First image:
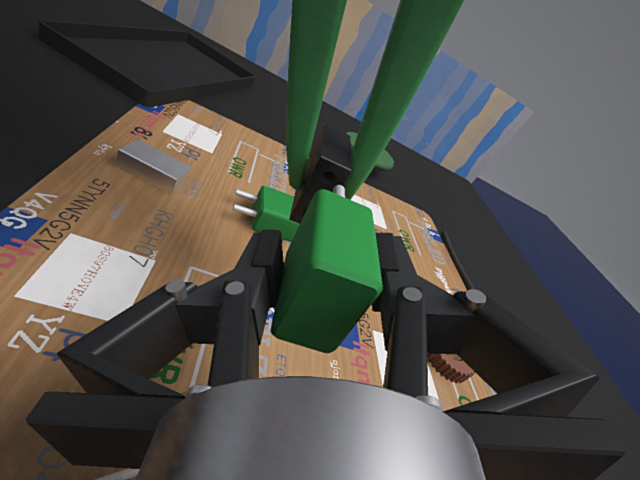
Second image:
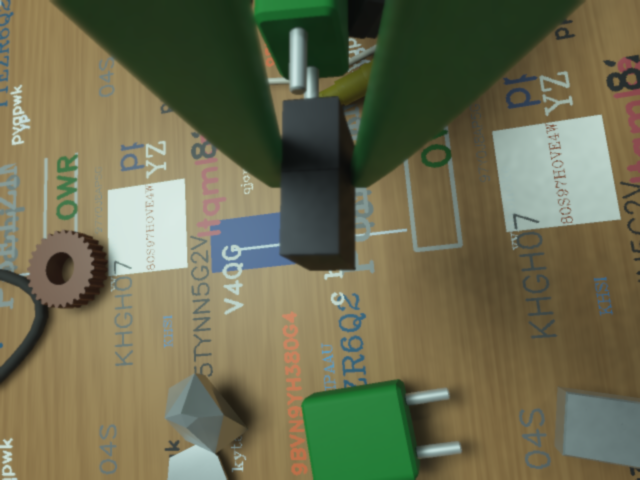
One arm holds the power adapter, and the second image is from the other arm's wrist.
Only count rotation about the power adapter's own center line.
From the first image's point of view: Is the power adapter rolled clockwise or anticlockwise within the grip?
clockwise
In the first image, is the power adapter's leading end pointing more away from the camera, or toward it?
away
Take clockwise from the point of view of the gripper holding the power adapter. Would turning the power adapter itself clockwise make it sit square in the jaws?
no
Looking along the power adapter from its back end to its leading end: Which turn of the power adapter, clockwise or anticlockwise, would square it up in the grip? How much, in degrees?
anticlockwise, 24°
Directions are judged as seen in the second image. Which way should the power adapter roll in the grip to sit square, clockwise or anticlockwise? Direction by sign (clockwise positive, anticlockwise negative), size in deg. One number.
24
